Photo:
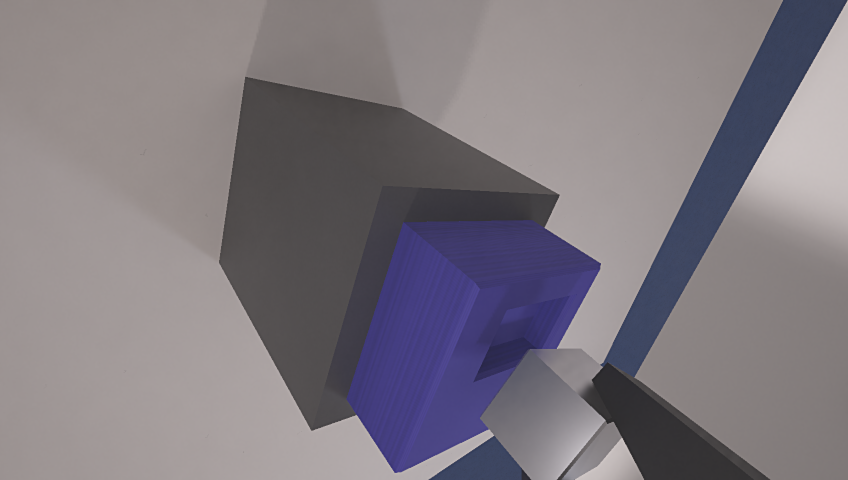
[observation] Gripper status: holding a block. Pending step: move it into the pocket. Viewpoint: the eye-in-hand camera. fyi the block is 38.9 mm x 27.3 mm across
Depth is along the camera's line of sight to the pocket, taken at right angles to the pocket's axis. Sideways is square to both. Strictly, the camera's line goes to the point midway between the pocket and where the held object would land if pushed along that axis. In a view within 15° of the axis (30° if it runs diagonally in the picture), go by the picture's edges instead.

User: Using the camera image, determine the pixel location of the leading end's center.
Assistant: (532, 379)
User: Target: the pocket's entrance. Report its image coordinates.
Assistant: (527, 336)
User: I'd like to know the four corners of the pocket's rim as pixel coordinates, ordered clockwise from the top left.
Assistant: (508, 313), (573, 297), (543, 354), (477, 378)
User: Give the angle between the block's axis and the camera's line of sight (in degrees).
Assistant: 73.0
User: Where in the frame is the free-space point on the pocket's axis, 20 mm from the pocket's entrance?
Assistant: (571, 374)
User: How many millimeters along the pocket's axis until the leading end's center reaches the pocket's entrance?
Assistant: 14 mm
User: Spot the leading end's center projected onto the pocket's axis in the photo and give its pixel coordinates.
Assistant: (556, 361)
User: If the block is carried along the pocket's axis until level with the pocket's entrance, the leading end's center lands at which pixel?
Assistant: (503, 352)
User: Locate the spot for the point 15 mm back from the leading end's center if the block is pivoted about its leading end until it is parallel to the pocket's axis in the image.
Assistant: (568, 412)
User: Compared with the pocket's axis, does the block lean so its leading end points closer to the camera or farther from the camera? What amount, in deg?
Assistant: 1.3 degrees closer
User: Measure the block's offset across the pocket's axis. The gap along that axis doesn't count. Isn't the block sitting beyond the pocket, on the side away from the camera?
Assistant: No
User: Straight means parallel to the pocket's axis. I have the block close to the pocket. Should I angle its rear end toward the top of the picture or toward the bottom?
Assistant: Top
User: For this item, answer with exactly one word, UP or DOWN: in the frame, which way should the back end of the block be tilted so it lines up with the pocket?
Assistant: UP
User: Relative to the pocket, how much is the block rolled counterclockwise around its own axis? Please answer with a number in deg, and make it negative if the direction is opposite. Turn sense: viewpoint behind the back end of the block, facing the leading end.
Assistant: -14.7
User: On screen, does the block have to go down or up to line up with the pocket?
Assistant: Up
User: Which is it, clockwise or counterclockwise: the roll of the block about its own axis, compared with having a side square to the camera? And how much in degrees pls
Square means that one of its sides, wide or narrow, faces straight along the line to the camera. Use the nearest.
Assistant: 21.4 degrees counterclockwise
